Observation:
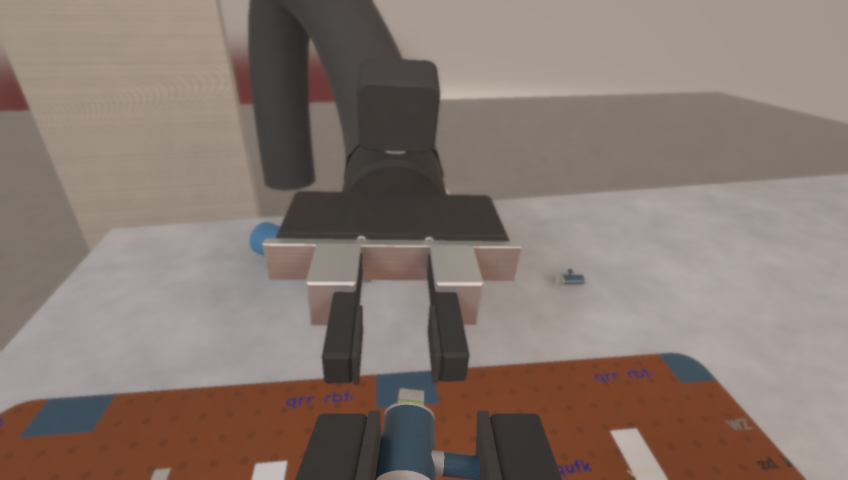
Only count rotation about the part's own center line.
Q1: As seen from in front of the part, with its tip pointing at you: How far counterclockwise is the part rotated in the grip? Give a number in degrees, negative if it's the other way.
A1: 7
